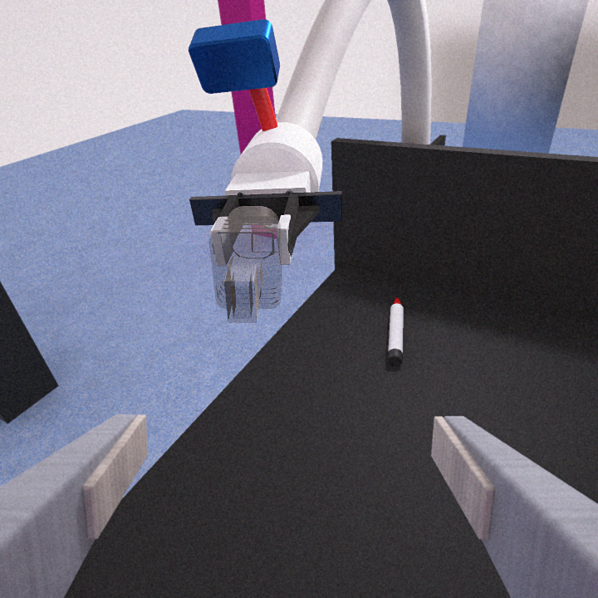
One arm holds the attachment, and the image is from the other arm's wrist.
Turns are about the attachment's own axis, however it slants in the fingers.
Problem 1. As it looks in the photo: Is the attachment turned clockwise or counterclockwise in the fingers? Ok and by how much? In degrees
clockwise, 4.5°
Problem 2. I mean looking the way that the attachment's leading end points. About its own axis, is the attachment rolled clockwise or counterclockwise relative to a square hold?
counterclockwise
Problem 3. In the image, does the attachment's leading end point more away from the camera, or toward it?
toward
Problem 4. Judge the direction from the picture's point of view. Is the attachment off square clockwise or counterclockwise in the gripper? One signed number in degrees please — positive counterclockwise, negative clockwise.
-4.5
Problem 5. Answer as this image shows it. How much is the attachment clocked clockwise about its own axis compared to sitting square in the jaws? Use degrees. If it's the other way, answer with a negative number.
4.5
